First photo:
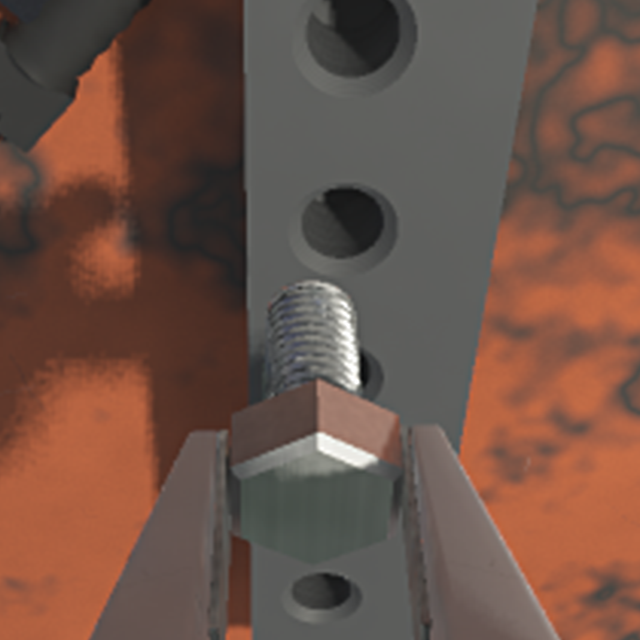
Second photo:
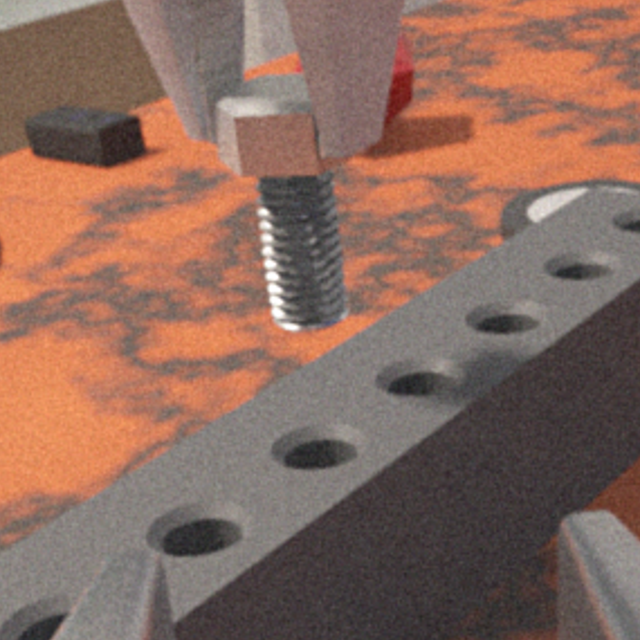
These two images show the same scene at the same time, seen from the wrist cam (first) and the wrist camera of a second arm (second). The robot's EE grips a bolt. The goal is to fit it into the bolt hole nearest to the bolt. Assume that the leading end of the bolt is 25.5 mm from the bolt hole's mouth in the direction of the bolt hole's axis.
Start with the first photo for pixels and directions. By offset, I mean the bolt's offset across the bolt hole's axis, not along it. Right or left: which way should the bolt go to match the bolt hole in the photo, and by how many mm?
Right, 5 mm
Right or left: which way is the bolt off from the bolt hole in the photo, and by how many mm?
Left, 5 mm
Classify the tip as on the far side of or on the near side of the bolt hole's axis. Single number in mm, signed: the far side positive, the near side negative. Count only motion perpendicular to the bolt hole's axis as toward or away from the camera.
-4
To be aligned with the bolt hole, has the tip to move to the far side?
Yes
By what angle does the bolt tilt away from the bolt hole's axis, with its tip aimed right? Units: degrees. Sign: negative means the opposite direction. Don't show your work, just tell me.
1
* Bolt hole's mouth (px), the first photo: (343, 231)
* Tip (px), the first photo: (310, 314)
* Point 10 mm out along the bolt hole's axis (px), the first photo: (346, 270)
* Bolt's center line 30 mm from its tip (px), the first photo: (314, 481)
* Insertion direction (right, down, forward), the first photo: [-0.01, -0.70, 0.71]
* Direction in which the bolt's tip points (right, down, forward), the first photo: [0.01, -0.71, 0.70]
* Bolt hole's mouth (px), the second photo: (319, 446)
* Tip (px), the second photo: (311, 317)
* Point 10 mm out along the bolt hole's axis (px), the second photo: (311, 392)
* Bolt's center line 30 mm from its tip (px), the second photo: (287, 120)
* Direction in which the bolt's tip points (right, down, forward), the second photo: [0.07, 0.84, 0.54]
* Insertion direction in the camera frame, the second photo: [0.08, 0.83, 0.54]
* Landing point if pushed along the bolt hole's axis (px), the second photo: (332, 463)
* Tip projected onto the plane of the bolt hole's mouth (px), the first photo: (304, 208)
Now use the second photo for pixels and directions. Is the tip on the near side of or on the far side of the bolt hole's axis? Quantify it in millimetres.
Near side, 7 mm
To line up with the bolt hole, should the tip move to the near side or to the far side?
Far side
